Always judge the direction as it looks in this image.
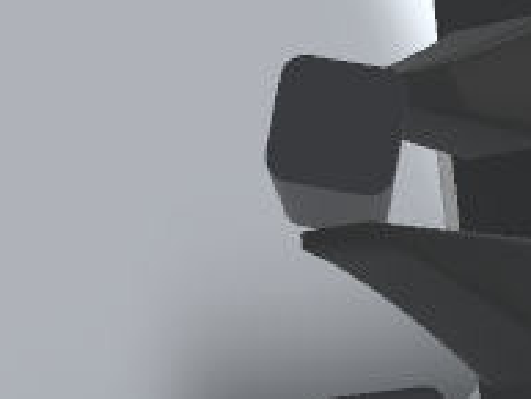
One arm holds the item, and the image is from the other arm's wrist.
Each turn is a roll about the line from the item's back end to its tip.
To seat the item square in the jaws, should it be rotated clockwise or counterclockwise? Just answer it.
Counterclockwise

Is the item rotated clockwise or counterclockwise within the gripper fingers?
Clockwise

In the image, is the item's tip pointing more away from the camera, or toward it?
Toward
